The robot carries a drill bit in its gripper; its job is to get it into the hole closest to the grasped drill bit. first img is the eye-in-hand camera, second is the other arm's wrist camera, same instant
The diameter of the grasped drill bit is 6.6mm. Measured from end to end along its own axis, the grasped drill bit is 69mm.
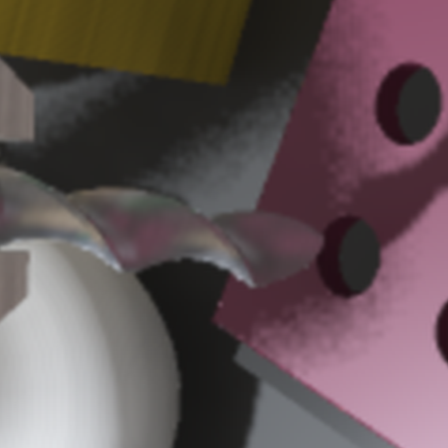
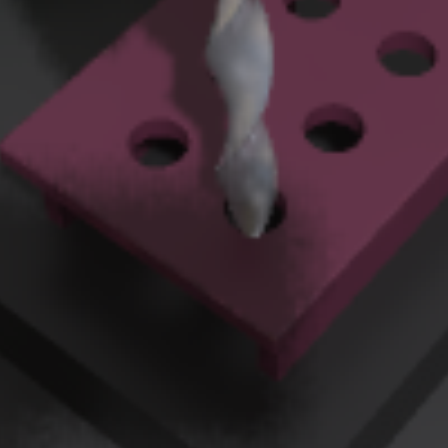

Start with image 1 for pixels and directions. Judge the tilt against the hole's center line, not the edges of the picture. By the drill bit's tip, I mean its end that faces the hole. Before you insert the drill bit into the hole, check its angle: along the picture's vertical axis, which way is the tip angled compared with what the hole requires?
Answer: Down
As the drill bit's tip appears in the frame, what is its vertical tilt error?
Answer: Tip tilted down
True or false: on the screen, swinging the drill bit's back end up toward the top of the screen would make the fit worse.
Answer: True
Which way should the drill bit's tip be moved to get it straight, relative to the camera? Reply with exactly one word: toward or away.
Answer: toward
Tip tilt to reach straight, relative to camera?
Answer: 5° toward the camera.
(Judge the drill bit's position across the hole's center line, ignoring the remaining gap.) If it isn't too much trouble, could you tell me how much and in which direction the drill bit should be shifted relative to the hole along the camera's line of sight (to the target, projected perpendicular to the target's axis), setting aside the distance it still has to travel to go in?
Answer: 3.5 mm toward the camera
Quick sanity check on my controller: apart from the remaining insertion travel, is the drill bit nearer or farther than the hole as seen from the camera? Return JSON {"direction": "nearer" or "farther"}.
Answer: {"direction": "farther"}
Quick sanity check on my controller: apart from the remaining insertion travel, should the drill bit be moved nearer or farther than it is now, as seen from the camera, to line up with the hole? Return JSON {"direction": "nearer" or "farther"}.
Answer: {"direction": "nearer"}
